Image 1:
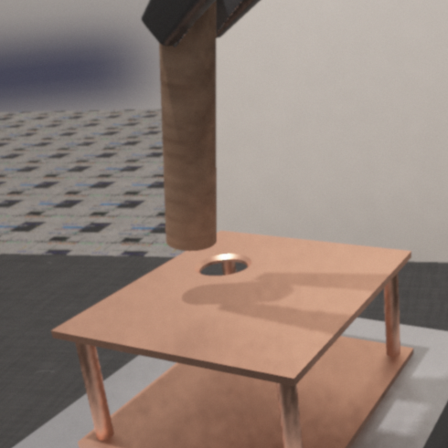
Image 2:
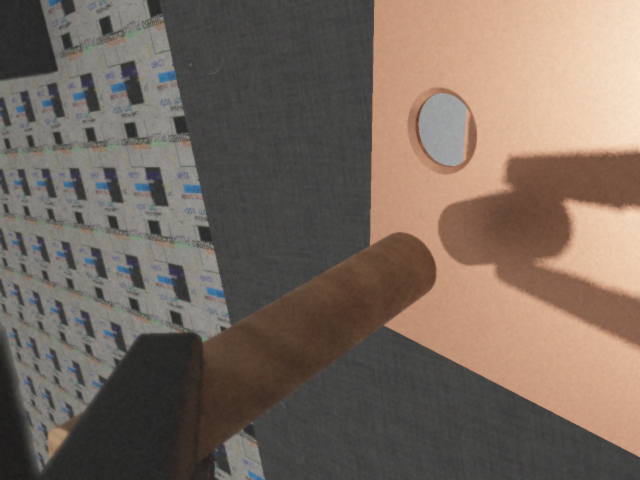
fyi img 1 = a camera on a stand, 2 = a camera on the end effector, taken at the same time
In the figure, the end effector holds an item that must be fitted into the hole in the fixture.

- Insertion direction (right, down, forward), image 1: [0.05, 0.93, 0.37]
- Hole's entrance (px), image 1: [223, 264]
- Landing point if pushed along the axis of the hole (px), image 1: [199, 296]
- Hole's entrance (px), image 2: [440, 131]
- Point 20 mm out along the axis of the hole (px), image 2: [376, 151]
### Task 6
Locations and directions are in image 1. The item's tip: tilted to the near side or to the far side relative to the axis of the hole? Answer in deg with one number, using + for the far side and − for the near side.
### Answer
+5
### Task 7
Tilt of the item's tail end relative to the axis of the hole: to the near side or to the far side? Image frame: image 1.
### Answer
Near side
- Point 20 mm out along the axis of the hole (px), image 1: [215, 206]
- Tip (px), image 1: [191, 240]
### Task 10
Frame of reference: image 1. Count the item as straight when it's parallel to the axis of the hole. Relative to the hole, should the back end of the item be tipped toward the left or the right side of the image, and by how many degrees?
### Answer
Toward the left side, 7 degrees
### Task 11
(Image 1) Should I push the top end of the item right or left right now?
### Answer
Left
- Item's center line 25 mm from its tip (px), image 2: [330, 314]
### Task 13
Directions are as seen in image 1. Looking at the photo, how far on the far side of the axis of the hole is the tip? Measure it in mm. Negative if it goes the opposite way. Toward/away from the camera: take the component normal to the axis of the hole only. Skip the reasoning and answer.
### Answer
-22.5
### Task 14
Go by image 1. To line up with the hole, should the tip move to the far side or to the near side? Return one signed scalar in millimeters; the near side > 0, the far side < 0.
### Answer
-22.5
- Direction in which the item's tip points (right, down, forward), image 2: [0.63, -0.33, 0.70]
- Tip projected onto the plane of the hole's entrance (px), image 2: [459, 239]
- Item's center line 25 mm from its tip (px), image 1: [189, 157]
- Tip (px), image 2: [406, 264]
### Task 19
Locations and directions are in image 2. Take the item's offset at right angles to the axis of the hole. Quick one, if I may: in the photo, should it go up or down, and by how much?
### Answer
Up, 23.3 mm
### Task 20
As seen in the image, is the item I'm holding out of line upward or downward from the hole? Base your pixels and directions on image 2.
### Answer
downward
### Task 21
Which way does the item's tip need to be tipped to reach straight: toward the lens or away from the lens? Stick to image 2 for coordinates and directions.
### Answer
Toward the lens, by 7°.
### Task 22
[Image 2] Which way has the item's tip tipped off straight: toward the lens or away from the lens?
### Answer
Away from the lens, by 7°.
